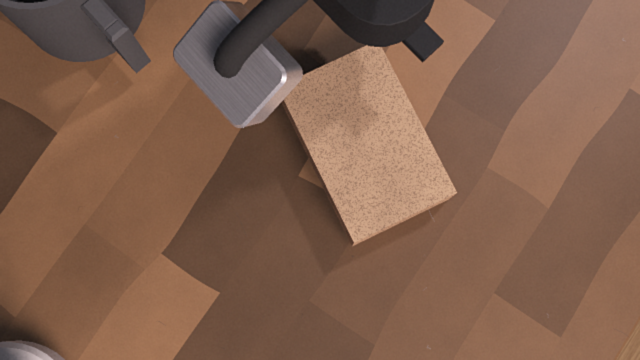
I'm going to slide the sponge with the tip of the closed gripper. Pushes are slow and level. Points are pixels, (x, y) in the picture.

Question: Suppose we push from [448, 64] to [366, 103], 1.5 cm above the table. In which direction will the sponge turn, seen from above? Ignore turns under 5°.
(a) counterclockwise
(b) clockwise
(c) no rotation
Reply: a
